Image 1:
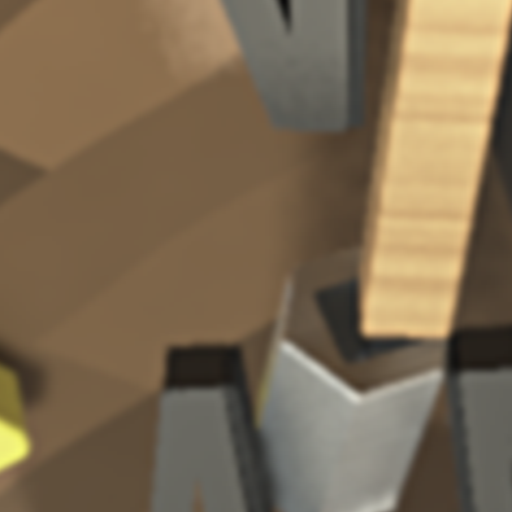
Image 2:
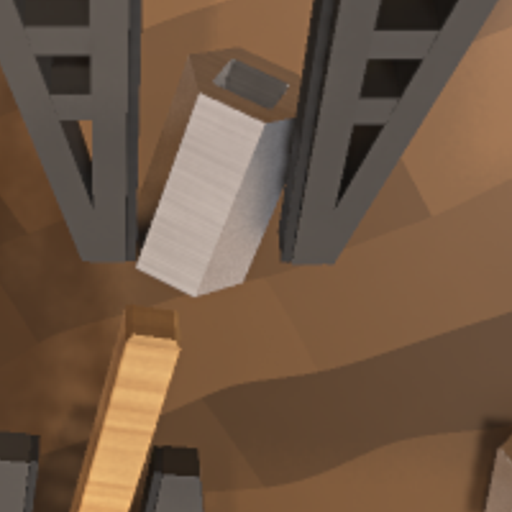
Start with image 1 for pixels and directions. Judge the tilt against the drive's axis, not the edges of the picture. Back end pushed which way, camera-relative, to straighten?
Toward the camera.
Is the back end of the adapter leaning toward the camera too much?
No
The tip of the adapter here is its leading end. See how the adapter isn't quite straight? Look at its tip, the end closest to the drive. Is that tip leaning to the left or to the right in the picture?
Right
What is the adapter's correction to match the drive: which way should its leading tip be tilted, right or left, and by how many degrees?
Left, 5 degrees
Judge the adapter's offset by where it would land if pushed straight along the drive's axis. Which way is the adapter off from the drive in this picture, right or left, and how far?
Left, 2.5 mm
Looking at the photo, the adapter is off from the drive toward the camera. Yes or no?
No
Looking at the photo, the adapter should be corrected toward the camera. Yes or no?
Yes
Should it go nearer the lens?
Yes
